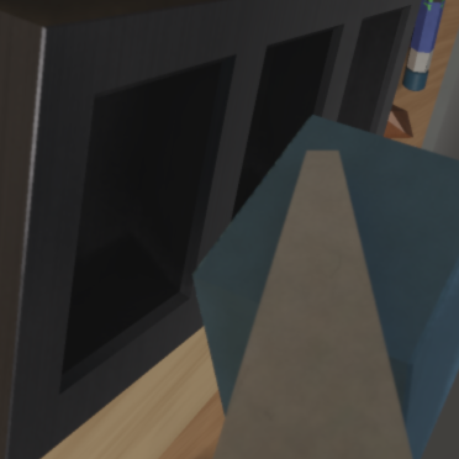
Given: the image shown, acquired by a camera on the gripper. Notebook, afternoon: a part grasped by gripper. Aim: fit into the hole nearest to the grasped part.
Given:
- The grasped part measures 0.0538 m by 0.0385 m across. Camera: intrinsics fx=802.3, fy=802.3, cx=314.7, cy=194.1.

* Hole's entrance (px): [151, 216]
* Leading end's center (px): [266, 288]
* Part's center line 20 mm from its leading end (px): [367, 328]
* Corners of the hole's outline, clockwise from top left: [101, 103], [230, 64], [186, 294], [67, 381]
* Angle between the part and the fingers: 65°
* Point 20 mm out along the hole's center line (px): [238, 255]
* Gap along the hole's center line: 29 mm
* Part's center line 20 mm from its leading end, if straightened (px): [365, 333]
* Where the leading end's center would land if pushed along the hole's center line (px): [137, 229]
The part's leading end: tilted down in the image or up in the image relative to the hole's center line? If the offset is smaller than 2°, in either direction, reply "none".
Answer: Down
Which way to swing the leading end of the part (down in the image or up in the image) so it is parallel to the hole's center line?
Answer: Up
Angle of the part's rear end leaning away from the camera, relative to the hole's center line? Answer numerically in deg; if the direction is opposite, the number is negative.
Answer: -2
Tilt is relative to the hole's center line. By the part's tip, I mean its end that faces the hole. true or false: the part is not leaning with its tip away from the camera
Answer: false
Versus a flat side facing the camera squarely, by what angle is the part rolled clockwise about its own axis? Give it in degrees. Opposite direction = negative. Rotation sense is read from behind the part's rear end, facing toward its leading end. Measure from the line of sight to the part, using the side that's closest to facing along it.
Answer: 32
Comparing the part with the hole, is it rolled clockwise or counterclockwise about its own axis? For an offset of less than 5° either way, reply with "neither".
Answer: Counterclockwise
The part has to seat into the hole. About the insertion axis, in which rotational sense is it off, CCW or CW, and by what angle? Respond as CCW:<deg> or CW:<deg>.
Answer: CCW:26
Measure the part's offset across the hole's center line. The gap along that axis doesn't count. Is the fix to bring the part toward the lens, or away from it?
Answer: Away from the lens, 3 mm.
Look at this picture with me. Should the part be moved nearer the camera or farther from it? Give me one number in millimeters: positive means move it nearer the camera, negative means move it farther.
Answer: -3 mm
